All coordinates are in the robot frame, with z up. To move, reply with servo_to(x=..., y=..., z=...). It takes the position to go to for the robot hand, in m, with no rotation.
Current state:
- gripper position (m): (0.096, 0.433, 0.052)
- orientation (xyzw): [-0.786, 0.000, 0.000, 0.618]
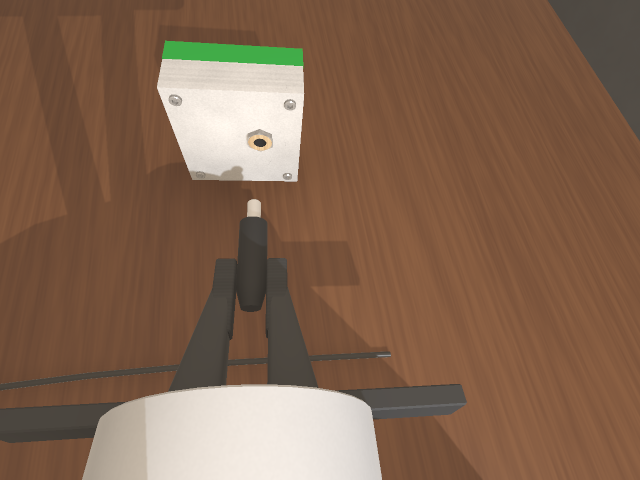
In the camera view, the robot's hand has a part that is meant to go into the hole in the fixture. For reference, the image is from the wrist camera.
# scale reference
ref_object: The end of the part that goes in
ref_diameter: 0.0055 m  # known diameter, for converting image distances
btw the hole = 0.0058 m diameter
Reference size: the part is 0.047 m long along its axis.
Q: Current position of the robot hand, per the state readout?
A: (0.096, 0.433, 0.052)
